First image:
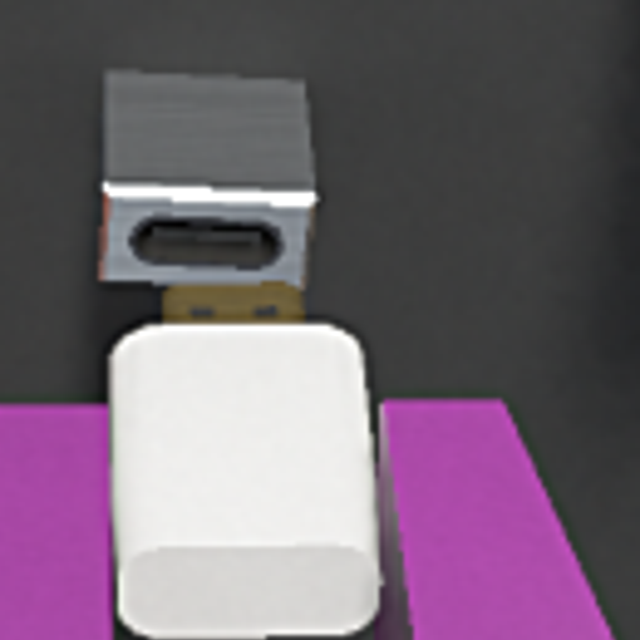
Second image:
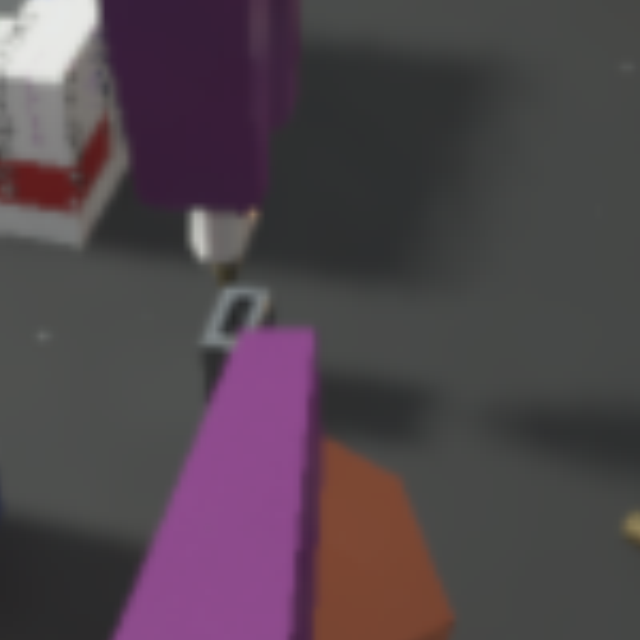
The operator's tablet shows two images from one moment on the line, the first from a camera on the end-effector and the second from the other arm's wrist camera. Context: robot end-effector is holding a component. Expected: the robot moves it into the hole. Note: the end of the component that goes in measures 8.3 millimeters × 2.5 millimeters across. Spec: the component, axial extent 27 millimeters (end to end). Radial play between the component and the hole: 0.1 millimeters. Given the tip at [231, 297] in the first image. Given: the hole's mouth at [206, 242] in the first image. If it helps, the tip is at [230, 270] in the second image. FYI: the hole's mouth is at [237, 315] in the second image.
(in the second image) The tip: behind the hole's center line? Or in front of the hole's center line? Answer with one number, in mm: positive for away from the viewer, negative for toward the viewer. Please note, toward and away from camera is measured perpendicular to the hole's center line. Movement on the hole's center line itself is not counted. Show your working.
The second image: tip at [230, 270], hole at [237, 315]
The first image: tip at [231, 297], hole at [206, 242]
Let g be the gap along the axis, d the offset away from the second image's camera, and s the offset to the right in the second image
s ≈ -0.5 mm
In the second image it looks 6.3 mm out along the axis: 0.75 g + 0.66 d = 6.3
In the first image it looks 1.3 mm across the axis (right is positive): 0.98 d + 0.21 s = 1.3
Solving: g = 7.1 mm, d = 1.4 mm
Answer: 1.4
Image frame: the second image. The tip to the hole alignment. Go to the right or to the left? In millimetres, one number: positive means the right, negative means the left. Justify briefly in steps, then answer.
Tip at [230, 270], hole at [237, 315]
Gap along the axis ≈ 7.1 mm
Pushed straight in, it lands at [233, 309]
Its miss has a component of 3.5 px to the left
Scale that way ≈ 7.06 px/mm
Offset = 3.5 / 7.06 = 0.5 mm
Answer: 0.5
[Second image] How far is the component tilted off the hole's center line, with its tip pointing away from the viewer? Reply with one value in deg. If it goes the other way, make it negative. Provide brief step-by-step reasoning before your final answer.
If it were straight, the component would be seen about 50° from end-on
It's seen about 50° from end-on
Its rear end leans 50 - 50 = 0°
Answer: 0
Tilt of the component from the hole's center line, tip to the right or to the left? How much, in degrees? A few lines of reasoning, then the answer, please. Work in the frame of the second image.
Tip at [230, 270]
10 mm back along its center line: [226, 214]
If it were straight, that would be at [226, 214]
The difference has a component of 0.0 px to the right
At about 7.31 px/mm, that's 0.0 / 7.31 = 0.0 mm
Its rear end leans asin(0.0 / 10) = 0° that way
Answer: 0 degrees
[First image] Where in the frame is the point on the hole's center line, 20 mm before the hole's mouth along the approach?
[215, 442]
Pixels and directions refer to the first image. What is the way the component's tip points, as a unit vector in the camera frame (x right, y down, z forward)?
[-0.02, -0.51, 0.86]
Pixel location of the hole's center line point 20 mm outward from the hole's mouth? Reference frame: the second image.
[229, 204]
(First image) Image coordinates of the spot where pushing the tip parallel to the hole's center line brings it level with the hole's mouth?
[228, 230]
